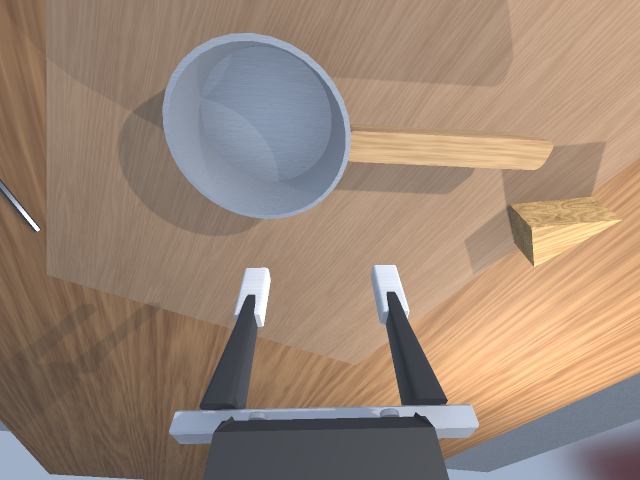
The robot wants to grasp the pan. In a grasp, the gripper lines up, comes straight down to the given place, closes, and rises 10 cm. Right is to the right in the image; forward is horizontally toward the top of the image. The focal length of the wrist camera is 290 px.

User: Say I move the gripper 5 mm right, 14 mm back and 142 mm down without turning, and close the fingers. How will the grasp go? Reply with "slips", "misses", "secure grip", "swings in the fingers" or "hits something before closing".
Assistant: swings in the fingers

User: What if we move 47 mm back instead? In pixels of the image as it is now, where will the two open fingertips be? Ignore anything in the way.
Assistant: (279, 331) and (361, 330)

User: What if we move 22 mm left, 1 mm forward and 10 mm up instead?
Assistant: (215, 289) and (324, 286)

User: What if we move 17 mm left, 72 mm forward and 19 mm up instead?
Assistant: (159, 127) and (348, 123)

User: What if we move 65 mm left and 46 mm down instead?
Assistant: (165, 216) and (246, 214)
